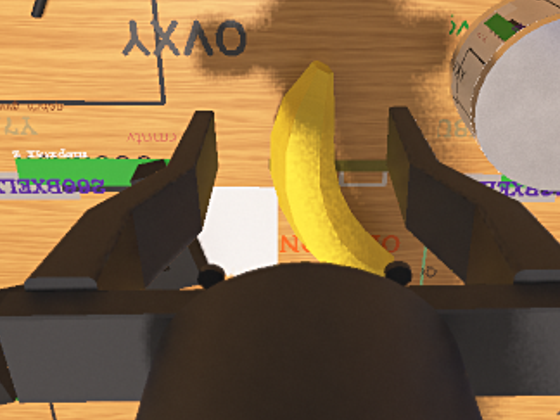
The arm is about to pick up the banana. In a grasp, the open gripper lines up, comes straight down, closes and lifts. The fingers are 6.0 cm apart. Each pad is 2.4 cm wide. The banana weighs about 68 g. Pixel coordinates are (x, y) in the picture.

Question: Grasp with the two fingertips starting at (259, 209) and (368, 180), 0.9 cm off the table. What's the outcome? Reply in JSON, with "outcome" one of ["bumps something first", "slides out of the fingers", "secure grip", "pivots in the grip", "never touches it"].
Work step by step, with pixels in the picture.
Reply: Way in: clear.
The fingers overlap it by 1.9 cm from their tips.
Width at the pads: 3.3 cm
Once gripped, the pads press on it head-on.
Weight: about 68 g
Center of mass: (321, 194), 0.6 cm horizontally from the middle of where it's gripped
The pads can hold that.
Answer: {"outcome": "secure grip"}
